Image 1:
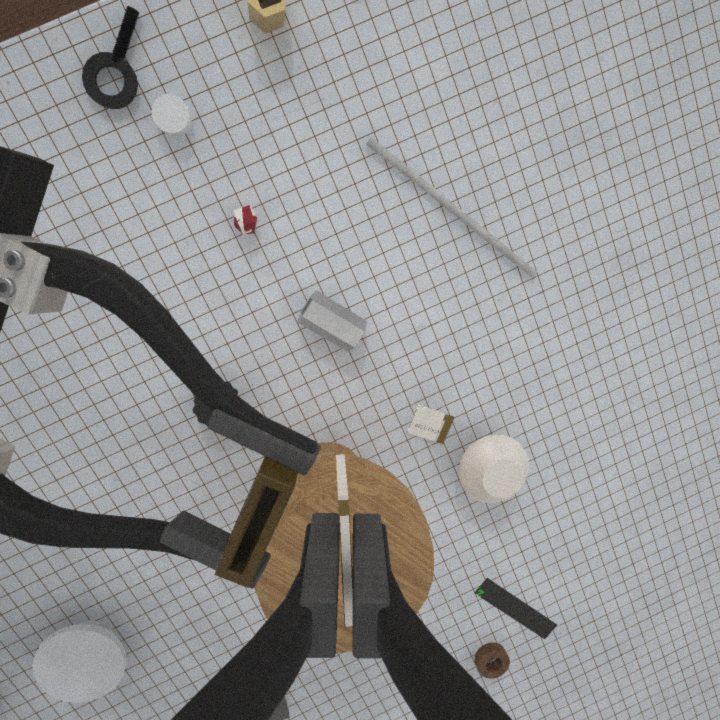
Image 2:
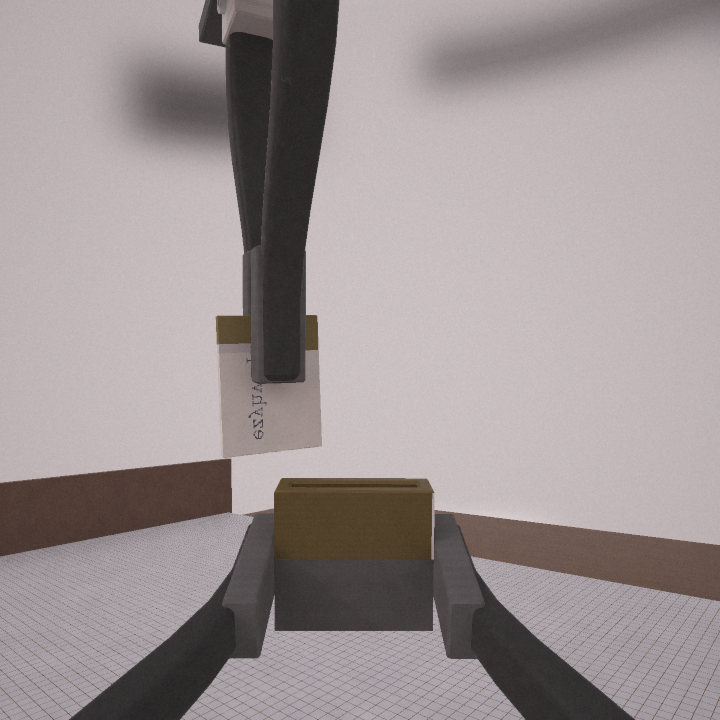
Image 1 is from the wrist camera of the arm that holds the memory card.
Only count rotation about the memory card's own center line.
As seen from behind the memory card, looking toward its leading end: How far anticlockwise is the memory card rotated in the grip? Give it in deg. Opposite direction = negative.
3
